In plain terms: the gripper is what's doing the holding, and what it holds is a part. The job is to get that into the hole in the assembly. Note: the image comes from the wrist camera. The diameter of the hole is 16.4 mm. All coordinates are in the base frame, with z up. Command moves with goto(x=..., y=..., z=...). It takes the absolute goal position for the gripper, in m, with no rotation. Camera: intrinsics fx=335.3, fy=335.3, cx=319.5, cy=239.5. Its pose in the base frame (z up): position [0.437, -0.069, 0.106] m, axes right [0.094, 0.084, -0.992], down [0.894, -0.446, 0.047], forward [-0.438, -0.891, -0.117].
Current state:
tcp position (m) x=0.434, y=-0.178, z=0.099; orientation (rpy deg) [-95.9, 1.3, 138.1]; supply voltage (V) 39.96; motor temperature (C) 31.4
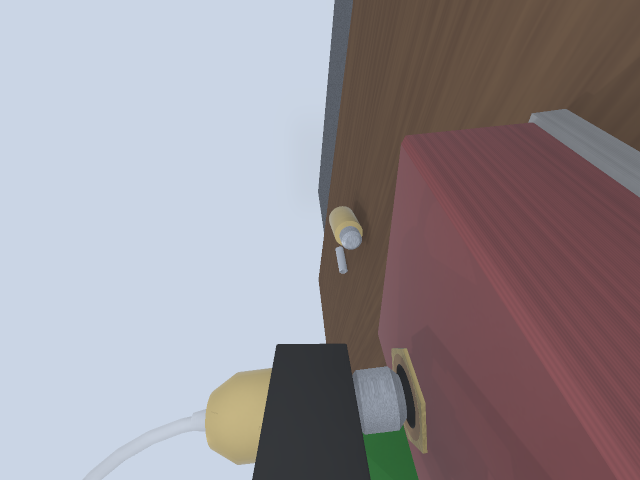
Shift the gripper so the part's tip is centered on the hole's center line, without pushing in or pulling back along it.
goto(x=0.434, y=-0.178, z=0.099)

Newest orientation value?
[-95.9, 1.3, 138.1]
